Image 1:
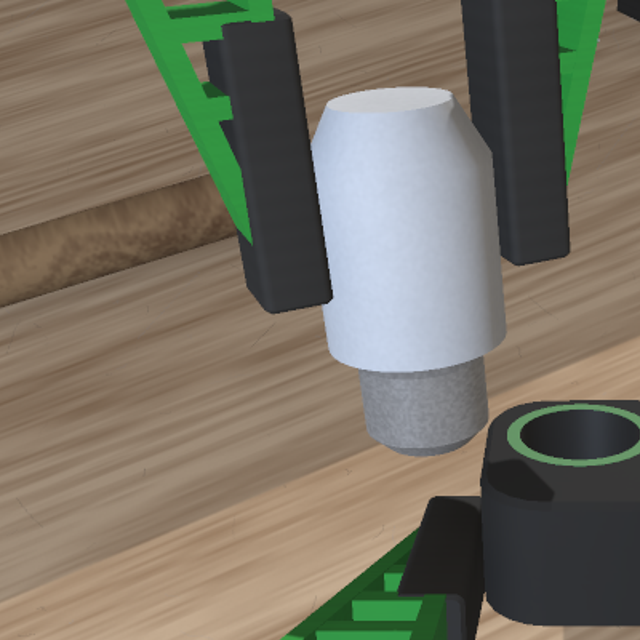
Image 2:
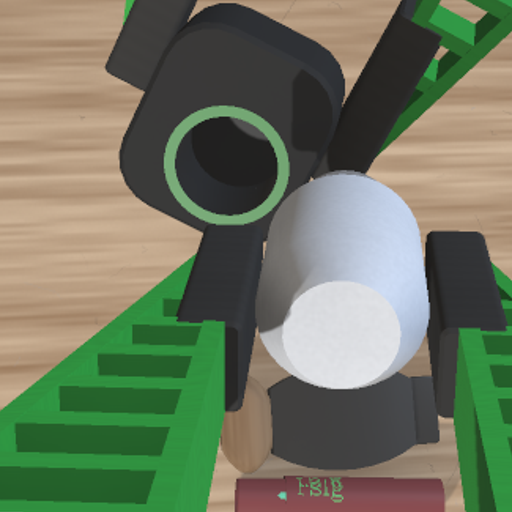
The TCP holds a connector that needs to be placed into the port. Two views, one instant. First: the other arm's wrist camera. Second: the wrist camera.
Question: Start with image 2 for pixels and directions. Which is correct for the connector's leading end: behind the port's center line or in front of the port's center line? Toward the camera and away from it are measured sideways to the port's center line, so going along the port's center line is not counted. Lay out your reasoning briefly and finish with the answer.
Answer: Image 2: tip at (345, 214), port at (226, 166)
Image 1: tip at (430, 437), port at (580, 433)
Let g be the gap along the axis, d the offset away from image 2's camera, and s the offset to the right in image 2
s ≈ 19.7 mm
In image 2 it looks -1.6 mm out along the axis: 0.34 g + 0.93 d - 0.14 s = -1.6
In image 1 it looks -0.4 mm out along the axis: 0.91 g + 0.41 d - 0.06 s = -0.4
Solving: g = 0.4 mm, d = 1.1 mm
Answer: Behind

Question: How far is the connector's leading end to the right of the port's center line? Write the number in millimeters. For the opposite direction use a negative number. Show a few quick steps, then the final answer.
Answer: Tip at (345, 214), port at (226, 166)
Gap along the axis ≈ 0.4 mm
Pushed straight in, it lands at (345, 213)
Its miss has a component of 127.3 px to the right
Scale that way ≈ 6.47 px/mm
Offset = 127.3 / 6.47 = 19.7 mm
Answer: 19.7

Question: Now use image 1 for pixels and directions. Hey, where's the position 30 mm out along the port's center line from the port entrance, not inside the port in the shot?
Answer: (579, 209)

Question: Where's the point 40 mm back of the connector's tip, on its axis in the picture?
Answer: (393, 127)

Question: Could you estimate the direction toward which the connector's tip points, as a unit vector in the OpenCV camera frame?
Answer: [0.05, 0.89, 0.46]

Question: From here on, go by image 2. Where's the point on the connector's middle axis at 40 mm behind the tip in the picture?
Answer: (341, 324)

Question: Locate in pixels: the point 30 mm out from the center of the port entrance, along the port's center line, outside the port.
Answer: (191, 236)

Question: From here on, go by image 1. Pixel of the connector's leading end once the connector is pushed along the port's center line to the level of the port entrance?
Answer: (430, 440)

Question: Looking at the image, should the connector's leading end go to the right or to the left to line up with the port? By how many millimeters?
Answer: Right, 19.7 mm
